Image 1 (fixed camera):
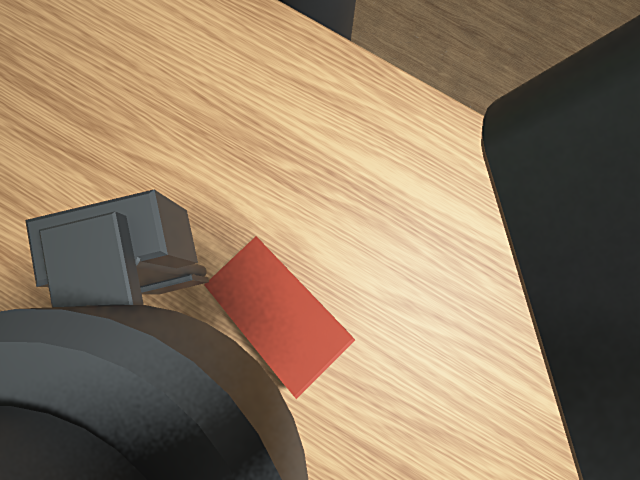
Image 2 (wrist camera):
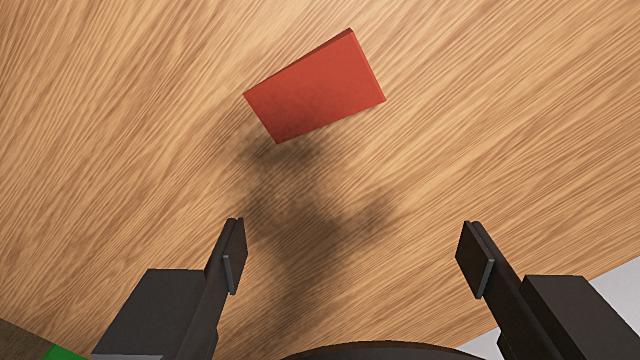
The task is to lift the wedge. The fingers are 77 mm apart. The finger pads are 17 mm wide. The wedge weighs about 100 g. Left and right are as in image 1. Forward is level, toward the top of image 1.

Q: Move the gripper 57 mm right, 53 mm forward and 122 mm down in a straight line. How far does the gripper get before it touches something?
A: All the way
